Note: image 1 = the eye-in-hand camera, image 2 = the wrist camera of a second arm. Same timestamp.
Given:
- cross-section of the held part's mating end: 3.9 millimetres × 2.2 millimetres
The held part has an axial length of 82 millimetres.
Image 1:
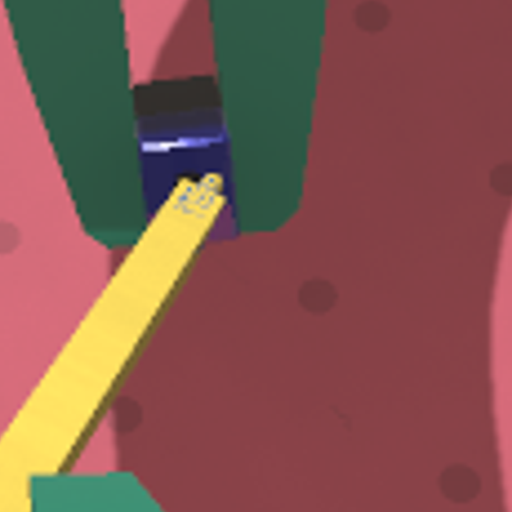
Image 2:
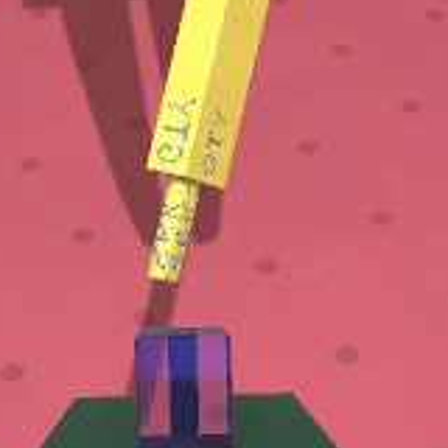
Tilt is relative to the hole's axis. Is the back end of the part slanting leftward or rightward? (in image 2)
It slants rightward.

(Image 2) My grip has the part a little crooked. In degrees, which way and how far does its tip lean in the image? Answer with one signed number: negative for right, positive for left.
15.0°

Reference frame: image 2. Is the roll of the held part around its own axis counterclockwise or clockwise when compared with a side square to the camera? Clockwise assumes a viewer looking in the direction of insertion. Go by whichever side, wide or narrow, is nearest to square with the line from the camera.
clockwise

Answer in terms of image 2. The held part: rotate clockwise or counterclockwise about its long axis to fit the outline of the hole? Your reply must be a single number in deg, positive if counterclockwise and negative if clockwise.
29.0

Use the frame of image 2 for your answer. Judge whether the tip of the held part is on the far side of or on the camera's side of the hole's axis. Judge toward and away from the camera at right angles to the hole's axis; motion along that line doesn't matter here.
camera's side

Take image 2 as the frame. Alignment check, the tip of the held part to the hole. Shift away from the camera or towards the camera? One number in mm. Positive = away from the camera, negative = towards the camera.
1.6

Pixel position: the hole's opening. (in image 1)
(189, 194)

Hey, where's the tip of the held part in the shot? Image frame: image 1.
(208, 192)

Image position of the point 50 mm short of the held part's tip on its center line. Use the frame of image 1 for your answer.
(65, 413)

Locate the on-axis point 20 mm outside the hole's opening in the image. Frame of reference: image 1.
(201, 265)

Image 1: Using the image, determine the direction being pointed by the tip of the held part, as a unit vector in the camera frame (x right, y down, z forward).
[0.36, -0.33, 0.88]

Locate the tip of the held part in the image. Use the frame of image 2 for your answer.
(162, 278)

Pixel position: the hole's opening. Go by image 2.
(181, 330)

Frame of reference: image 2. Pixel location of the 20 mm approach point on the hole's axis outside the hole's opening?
(175, 120)

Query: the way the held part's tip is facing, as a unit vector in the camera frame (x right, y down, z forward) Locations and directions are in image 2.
[-0.23, 0.97, 0.00]

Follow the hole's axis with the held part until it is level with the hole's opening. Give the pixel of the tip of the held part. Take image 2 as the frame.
(163, 332)

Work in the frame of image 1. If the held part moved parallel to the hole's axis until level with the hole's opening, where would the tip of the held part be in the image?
(205, 176)
